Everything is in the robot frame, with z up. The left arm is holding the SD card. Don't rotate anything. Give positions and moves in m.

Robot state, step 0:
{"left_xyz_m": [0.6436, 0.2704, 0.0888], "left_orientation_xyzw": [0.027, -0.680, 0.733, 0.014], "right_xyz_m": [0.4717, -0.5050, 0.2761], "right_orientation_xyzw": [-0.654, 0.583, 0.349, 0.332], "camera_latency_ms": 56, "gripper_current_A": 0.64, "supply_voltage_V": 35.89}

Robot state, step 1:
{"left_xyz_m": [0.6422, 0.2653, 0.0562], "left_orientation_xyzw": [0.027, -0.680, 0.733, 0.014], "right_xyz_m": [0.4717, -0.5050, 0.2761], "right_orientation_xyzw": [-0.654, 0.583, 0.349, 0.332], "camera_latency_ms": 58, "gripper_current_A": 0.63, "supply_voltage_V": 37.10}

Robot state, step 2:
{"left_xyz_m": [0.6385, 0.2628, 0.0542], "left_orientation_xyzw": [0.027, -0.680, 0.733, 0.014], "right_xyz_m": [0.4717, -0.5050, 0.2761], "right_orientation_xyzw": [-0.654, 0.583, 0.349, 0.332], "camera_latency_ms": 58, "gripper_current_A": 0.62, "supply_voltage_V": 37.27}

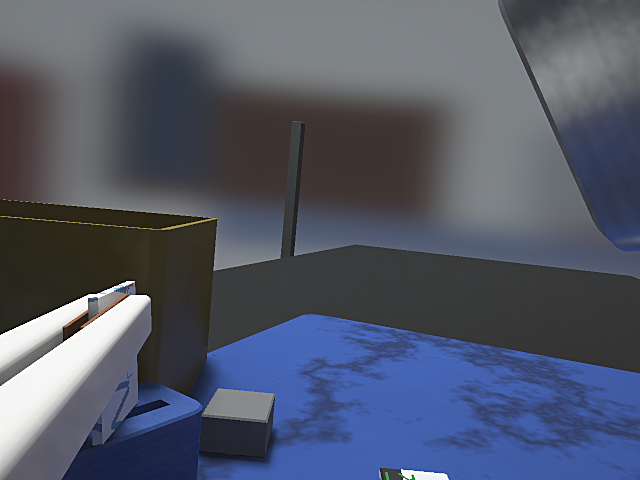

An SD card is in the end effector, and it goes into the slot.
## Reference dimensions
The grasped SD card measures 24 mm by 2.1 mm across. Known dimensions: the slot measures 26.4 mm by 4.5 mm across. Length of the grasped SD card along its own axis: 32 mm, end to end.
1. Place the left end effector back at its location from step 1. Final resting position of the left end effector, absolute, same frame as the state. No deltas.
[0.6422, 0.2653, 0.0562]
